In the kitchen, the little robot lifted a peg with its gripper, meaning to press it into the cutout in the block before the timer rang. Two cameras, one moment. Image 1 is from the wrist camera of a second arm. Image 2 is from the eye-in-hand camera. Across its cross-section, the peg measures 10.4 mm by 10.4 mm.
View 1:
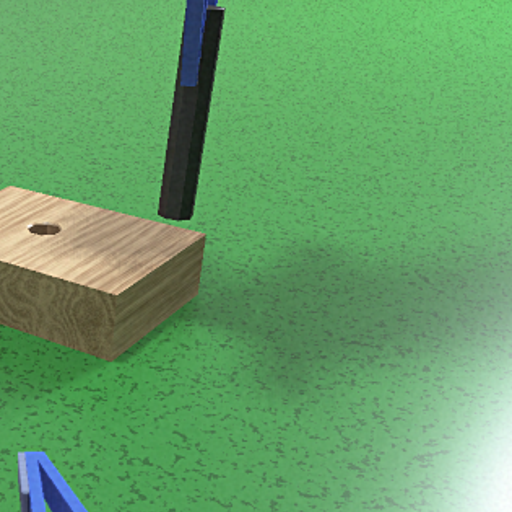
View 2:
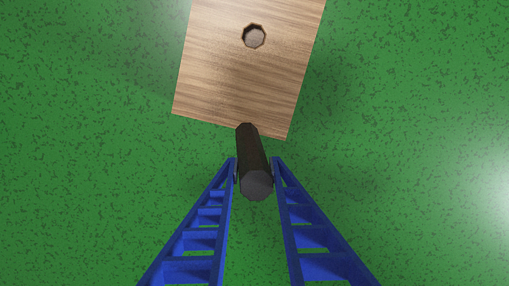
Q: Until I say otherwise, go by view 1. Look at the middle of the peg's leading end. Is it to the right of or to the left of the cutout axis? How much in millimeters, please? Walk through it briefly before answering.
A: Tip at (175, 215), cutout at (44, 228)
Gap along the axis ≈ 12.2 mm
Pushed straight in, it lands at (170, 252)
Its miss has a component of 127.8 px to the right
Scale that way ≈ 3.05 px/mm
Offset = 127.8 / 3.05 = 41.9 mm
=> 41.9 mm right

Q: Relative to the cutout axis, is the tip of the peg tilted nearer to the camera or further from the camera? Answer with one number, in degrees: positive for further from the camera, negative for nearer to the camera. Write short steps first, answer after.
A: If it were straight, the peg would be seen about 70° from end-on
It's seen about 74° from end-on
Its back end leans 74 - 70 = 4° further from the camera, so its tip points nearer to the camera
=> -4

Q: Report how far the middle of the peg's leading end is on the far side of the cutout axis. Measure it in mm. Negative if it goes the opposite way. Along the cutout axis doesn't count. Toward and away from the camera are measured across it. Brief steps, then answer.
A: Tip at (175, 215), cutout at (44, 228)
Gap along the axis ≈ 12.2 mm
Pushed straight in, it lands at (170, 252)
Its miss has a component of 16.7 px nearer to the camera
Scale that way ≈ 1.14 px/mm
Offset = 16.7 / 1.14 = 14.6 mm
=> -14.6

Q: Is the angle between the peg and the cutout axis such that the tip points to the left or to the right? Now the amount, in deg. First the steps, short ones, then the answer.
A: Tip at (175, 215)
30 mm back along its center line: (189, 116)
If it were straight, that would be at (186, 117)
The difference has a component of 3.5 px to the right
At about 3.42 px/mm, that's 3.5 / 3.42 = 1.0 mm
Its back end leans asin(1.0 / 30) = 2° that way, so its tip points to the left
=> 2° left
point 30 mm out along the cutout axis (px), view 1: (47, 139)
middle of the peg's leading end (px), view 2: (246, 133)
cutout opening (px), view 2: (253, 36)
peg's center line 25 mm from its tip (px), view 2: (249, 150)
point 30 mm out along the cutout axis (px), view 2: (254, 35)
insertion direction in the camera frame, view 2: [-0.01, -0.29, 0.96]
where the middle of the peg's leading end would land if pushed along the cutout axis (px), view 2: (246, 126)

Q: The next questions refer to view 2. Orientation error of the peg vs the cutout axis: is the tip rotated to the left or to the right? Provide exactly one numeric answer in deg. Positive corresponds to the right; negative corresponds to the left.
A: -4

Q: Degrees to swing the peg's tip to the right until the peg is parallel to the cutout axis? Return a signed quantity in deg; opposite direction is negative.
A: 4
